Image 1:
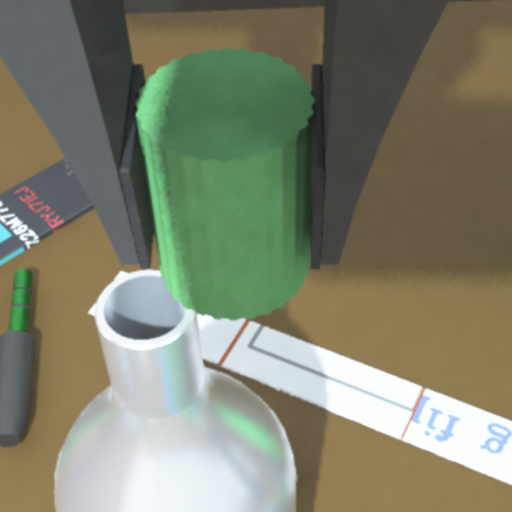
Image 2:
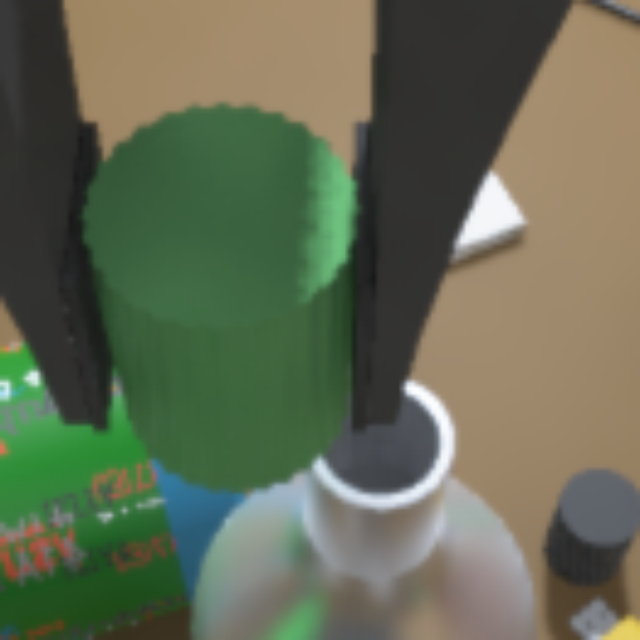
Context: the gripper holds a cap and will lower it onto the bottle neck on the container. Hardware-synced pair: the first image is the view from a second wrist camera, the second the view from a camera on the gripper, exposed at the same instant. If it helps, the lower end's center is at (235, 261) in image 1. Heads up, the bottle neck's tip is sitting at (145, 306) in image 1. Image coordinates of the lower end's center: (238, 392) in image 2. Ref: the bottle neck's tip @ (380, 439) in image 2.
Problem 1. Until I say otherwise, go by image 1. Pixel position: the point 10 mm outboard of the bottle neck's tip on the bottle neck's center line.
(137, 264)
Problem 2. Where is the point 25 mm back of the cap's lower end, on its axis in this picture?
(227, 130)
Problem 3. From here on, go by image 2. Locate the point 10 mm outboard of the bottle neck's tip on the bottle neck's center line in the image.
(384, 393)
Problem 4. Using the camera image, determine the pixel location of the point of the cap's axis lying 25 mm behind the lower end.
(223, 245)
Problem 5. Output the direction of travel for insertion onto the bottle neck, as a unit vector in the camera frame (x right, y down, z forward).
[0.00, 0.46, 0.89]
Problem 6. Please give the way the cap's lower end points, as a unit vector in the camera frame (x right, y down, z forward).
[0.00, 0.46, 0.89]
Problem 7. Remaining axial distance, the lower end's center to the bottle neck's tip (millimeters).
10.4 mm
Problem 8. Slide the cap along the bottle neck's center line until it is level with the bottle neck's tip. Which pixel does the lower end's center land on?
(243, 440)
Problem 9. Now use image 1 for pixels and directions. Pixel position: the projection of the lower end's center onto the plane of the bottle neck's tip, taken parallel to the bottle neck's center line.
(237, 306)
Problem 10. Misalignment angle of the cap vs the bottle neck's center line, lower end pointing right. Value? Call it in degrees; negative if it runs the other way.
0
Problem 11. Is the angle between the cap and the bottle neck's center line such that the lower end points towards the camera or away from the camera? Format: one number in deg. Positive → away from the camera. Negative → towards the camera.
0
